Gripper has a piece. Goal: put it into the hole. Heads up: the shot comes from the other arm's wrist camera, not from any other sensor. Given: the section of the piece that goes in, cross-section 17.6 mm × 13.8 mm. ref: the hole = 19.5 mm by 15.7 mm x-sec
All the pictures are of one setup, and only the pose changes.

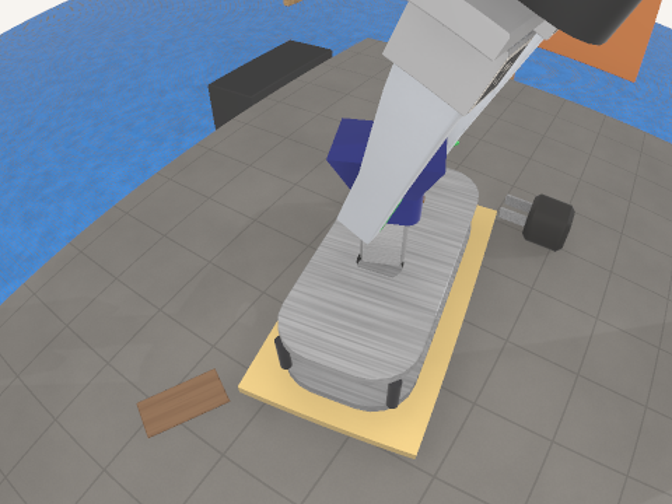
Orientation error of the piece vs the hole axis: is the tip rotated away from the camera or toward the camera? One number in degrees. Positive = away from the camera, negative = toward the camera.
0

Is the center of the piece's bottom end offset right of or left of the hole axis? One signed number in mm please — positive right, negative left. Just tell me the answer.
0.8

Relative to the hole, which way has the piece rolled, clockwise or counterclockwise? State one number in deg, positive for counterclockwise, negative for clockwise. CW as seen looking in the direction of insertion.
13

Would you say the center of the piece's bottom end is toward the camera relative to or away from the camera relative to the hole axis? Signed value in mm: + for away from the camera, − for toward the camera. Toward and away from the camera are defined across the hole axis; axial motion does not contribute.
-4.8
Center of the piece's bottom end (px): (382, 254)
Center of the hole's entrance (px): (380, 262)
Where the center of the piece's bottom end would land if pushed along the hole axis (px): (381, 271)

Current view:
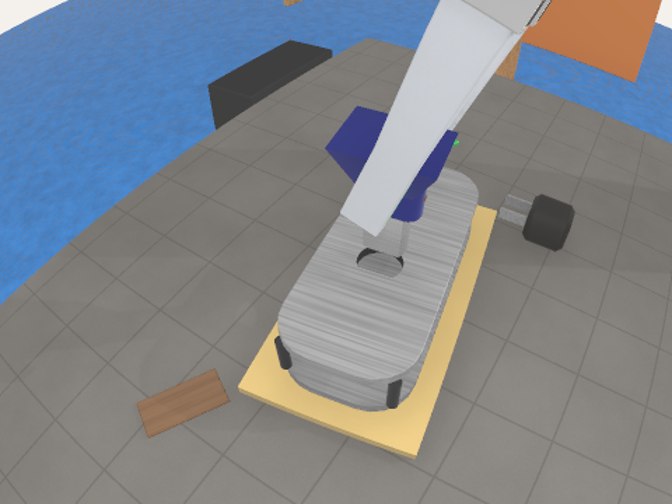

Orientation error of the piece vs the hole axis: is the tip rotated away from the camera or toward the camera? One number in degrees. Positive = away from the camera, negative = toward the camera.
5

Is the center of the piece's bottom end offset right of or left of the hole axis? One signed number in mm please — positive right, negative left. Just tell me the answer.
1.7

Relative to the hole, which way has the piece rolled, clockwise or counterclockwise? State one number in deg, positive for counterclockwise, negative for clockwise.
0

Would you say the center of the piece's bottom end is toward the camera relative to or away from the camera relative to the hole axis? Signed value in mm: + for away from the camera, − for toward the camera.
-0.5
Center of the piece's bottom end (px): (385, 243)
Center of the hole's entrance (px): (380, 262)
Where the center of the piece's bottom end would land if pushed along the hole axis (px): (384, 263)

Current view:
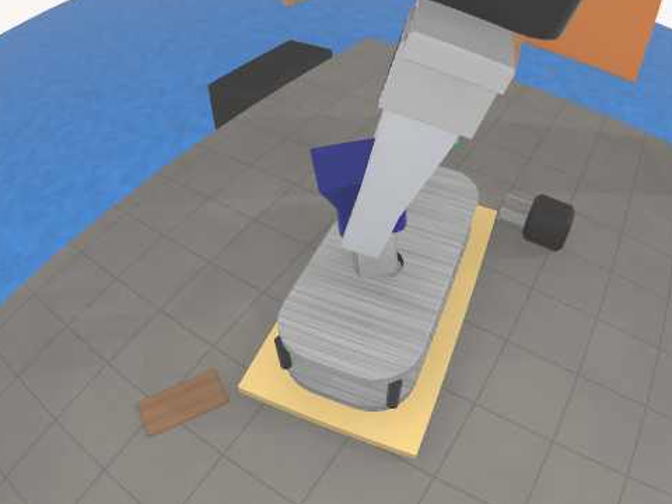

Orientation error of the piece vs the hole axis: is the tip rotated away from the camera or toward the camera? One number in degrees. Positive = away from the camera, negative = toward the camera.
-1

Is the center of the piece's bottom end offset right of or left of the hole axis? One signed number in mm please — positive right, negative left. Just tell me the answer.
-1.7

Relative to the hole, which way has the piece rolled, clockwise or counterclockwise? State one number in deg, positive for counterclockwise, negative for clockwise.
33

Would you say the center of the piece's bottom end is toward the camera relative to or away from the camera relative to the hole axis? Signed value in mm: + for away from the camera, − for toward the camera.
-4.6
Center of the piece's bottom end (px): (375, 266)
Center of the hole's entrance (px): (380, 262)
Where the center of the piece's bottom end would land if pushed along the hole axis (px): (375, 270)

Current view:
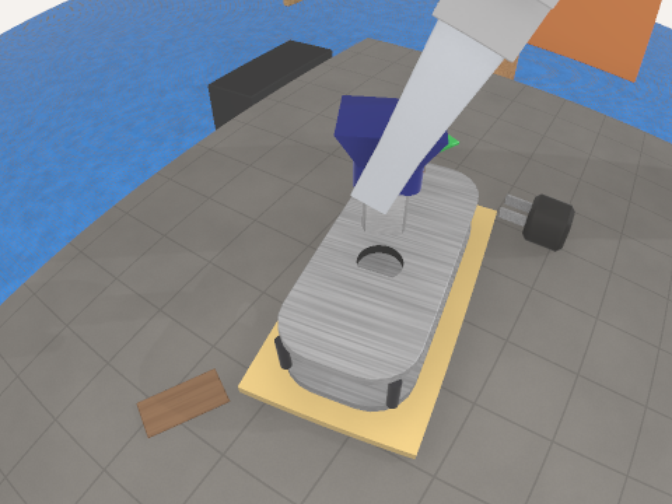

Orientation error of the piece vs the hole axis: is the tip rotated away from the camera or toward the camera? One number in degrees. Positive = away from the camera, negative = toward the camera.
2

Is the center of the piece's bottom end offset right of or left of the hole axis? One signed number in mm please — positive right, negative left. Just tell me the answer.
0.5

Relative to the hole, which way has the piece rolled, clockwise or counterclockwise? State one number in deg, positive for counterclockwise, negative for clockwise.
18

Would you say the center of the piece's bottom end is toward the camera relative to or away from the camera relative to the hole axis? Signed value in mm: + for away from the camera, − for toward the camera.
8.2
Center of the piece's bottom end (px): (383, 225)
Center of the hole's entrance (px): (380, 262)
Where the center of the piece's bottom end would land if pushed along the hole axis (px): (382, 247)

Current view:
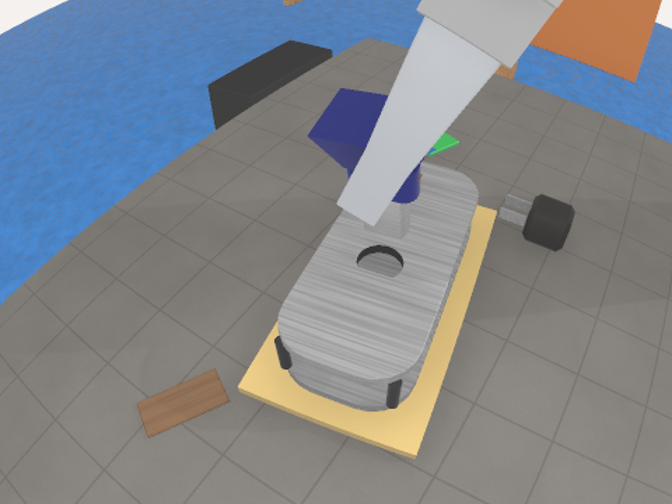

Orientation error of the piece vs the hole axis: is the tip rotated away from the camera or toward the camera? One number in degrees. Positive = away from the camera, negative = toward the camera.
9

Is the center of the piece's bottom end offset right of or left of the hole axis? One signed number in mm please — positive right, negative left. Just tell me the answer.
1.9

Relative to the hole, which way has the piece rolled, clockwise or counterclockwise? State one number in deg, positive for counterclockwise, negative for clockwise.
0
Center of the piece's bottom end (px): (387, 225)
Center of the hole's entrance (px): (380, 262)
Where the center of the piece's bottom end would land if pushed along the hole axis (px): (384, 262)

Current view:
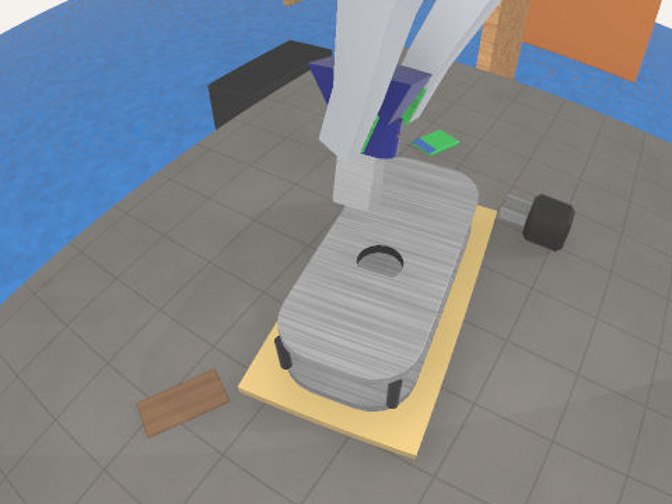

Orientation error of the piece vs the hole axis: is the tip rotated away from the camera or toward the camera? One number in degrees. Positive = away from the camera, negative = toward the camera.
-13

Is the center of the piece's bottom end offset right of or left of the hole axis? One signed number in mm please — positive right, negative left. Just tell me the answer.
-10.5

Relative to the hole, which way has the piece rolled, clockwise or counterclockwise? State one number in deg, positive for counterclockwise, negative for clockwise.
-3

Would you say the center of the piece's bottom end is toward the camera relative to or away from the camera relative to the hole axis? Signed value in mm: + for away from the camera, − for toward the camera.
4.8
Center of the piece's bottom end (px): (355, 202)
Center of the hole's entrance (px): (380, 262)
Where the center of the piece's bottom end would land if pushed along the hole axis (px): (355, 252)

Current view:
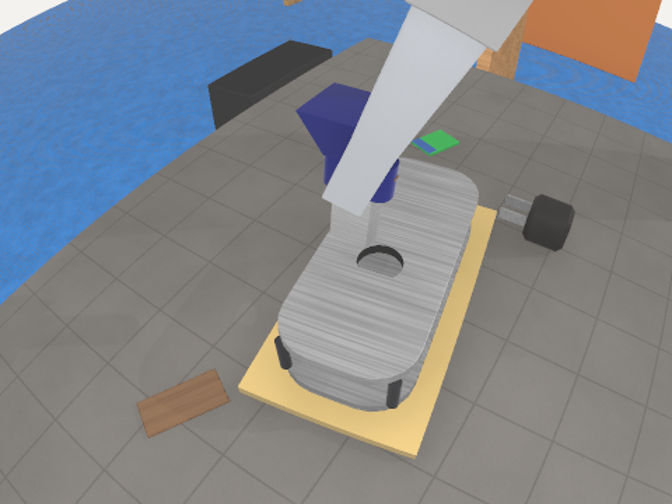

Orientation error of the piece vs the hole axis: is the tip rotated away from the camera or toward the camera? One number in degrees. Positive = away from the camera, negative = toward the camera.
-3

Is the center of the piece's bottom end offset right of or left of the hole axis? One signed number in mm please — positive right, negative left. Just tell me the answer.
-10.9

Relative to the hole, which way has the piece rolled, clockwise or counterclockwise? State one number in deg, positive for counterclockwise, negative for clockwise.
-3

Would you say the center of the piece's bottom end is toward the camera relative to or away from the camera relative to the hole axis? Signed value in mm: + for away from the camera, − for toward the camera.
-5.2
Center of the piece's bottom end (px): (353, 234)
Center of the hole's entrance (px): (380, 262)
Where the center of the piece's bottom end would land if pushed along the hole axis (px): (353, 270)

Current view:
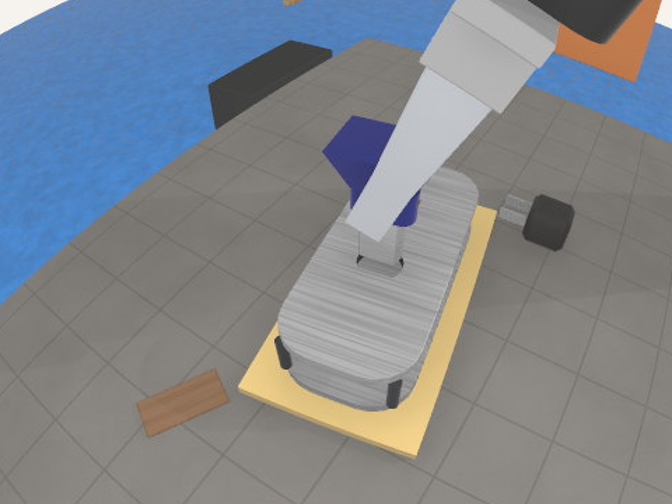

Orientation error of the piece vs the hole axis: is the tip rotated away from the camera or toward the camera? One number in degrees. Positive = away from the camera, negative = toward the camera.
0

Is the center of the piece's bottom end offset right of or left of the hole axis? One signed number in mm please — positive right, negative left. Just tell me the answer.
0.0

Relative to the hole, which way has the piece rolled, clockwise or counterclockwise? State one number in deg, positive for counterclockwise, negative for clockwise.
0

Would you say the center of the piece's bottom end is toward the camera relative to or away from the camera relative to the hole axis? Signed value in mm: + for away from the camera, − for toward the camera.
0.0
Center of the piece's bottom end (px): (380, 252)
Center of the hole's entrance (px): (380, 262)
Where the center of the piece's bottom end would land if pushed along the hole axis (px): (380, 262)
